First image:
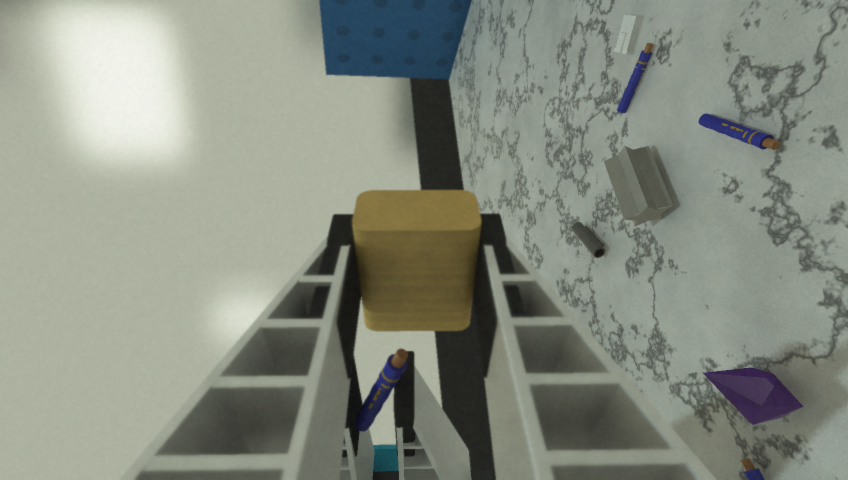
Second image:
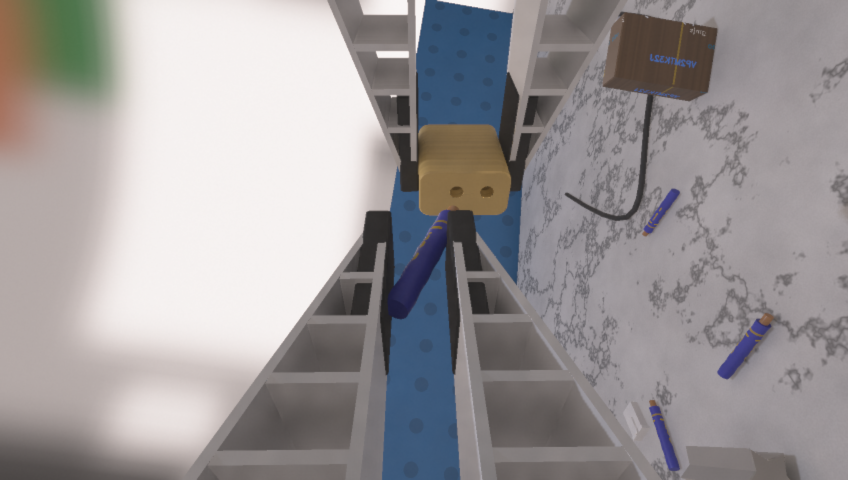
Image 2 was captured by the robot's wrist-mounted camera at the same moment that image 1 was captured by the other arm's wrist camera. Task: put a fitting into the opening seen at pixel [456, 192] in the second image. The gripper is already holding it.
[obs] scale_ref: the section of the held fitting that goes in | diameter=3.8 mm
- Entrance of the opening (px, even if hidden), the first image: (408, 311)
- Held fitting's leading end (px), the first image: (402, 353)
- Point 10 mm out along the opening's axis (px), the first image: (409, 334)
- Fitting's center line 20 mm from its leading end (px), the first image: (381, 390)
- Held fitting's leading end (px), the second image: (453, 210)
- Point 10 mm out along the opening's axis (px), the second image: (458, 210)
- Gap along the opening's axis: 14.9 mm
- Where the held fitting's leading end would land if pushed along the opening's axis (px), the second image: (450, 183)
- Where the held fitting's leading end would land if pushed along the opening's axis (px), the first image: (401, 320)

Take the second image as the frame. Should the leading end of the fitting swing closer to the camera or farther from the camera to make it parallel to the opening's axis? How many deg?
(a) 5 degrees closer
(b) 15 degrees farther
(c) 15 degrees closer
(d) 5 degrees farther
a

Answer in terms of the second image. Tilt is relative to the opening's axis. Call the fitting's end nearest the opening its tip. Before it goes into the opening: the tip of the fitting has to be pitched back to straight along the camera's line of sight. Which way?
Toward the lens

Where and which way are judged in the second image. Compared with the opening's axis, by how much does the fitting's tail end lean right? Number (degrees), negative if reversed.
-21

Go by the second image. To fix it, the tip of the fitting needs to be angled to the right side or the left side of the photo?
It needs to be angled to the left side.

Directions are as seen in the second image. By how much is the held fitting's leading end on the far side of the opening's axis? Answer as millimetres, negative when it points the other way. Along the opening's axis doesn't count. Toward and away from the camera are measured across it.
-3.6
